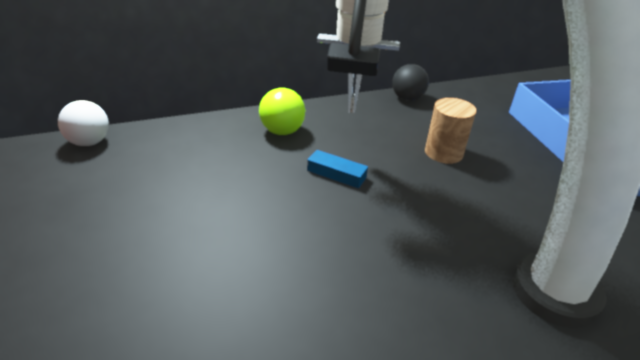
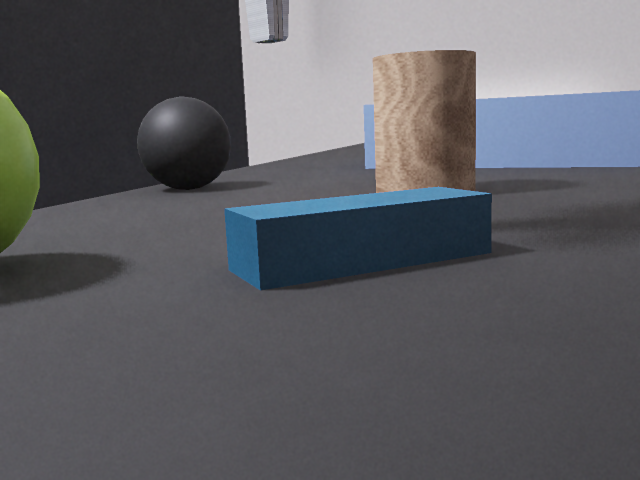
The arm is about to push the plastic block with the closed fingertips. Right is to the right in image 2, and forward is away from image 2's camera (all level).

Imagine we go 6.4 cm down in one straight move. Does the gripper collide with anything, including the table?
No
